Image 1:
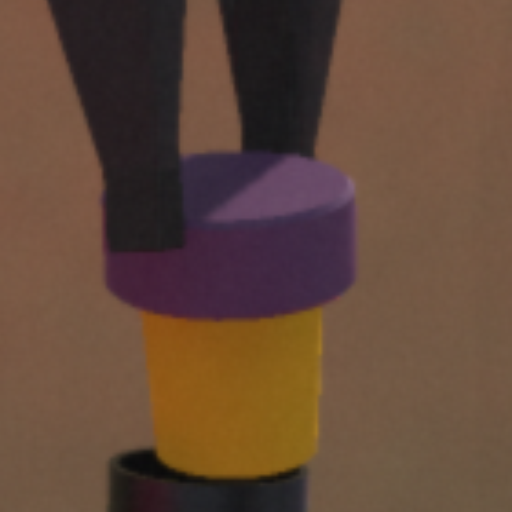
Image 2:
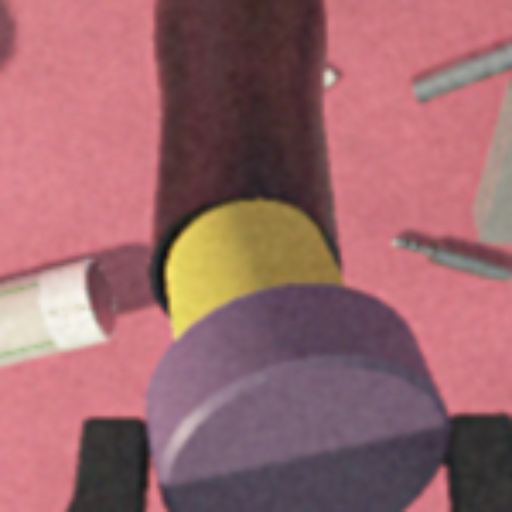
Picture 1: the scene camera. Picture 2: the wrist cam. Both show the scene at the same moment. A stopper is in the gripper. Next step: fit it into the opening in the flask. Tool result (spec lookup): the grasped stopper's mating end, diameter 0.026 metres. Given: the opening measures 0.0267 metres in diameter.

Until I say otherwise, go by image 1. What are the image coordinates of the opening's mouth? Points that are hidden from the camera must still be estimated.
x=209, y=465
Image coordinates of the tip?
x=236, y=449
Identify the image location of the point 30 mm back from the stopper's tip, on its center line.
x=230, y=250
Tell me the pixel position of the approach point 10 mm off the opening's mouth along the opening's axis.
x=211, y=397
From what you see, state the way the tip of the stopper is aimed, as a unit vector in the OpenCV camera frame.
[0.04, 0.98, 0.20]
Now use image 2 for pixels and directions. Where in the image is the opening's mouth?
x=245, y=277
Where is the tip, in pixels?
x=247, y=267
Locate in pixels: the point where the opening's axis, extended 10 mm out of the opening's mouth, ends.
x=246, y=322
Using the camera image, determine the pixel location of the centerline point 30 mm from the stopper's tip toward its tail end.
x=291, y=413
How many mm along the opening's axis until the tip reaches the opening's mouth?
3.0 mm
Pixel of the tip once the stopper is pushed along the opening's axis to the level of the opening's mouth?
x=246, y=254
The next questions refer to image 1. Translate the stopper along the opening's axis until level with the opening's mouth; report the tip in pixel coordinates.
x=235, y=469
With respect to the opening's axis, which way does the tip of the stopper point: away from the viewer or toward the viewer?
away
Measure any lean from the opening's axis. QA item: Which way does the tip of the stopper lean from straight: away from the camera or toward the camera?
The tip leans 9° away from the camera.
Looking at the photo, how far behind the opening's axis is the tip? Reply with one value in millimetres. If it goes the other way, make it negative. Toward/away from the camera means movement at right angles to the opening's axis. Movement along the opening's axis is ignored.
-2.2
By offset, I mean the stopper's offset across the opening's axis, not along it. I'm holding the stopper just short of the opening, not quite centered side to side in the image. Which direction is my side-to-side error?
Rightward.
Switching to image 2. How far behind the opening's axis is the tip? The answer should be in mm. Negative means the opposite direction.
-4.5
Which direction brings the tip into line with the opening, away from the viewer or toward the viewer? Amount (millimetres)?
away, 4.5 mm
